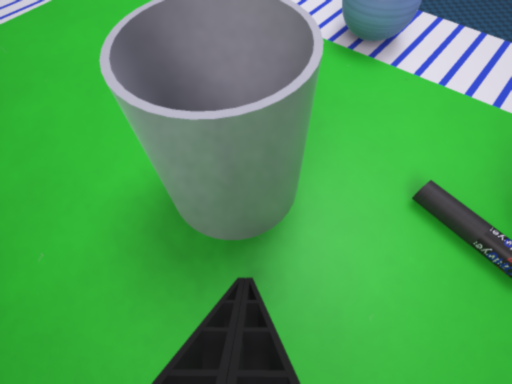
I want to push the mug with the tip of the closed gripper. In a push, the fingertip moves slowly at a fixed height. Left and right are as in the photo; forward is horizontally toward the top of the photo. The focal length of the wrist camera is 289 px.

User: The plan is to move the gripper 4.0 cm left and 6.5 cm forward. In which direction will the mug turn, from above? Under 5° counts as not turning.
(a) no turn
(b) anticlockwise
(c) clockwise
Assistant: c

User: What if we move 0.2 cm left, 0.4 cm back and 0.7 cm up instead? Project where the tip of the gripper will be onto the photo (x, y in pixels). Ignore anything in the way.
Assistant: [239, 296]

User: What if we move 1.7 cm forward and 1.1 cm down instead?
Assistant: [247, 265]
